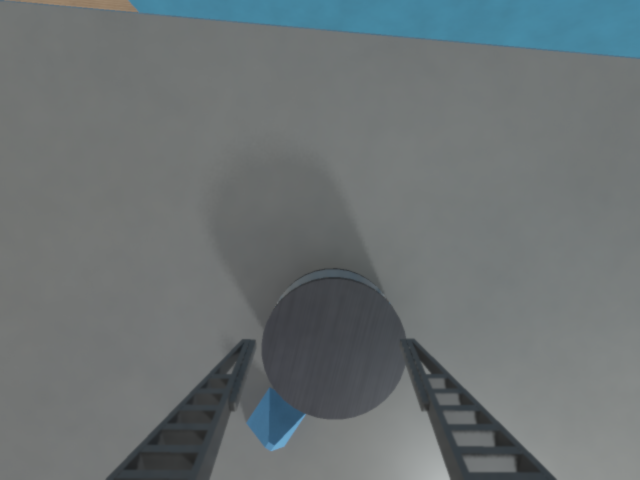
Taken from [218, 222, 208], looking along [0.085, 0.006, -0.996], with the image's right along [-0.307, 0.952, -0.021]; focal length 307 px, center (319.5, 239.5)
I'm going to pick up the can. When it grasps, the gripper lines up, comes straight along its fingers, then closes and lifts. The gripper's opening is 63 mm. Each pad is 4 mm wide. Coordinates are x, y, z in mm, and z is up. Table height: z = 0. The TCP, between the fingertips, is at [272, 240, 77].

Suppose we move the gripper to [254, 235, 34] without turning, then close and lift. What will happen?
A finger catches its edge, and pushes it aside.

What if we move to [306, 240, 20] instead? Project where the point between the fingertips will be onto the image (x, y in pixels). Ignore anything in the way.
[310, 355]

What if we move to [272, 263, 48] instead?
[367, 333]

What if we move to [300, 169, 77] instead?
[157, 352]

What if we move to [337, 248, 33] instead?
[306, 417]

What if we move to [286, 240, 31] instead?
[320, 332]

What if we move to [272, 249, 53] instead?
[343, 328]

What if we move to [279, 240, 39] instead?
[323, 325]

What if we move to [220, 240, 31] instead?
[355, 226]
